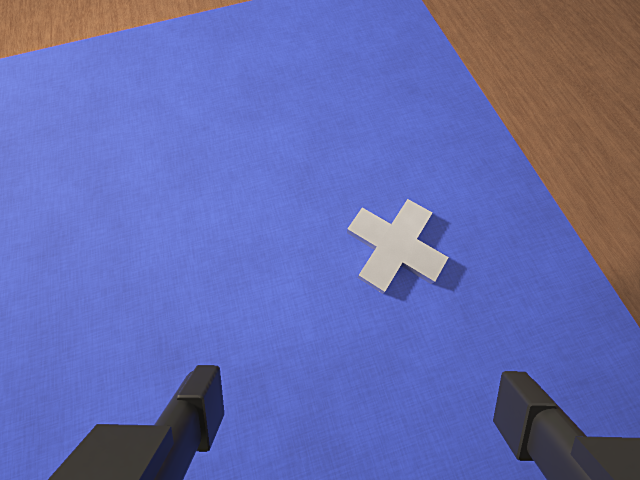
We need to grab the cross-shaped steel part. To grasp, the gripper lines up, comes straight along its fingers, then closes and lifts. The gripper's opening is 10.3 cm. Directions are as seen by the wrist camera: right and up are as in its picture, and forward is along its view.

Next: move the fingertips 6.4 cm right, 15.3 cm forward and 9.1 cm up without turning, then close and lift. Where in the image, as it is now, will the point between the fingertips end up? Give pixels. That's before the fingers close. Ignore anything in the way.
(407, 203)

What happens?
The fingers miss it, and close on air.

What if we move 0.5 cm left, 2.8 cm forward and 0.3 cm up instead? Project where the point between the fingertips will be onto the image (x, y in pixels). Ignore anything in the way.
(340, 356)

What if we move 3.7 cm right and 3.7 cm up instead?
(455, 296)
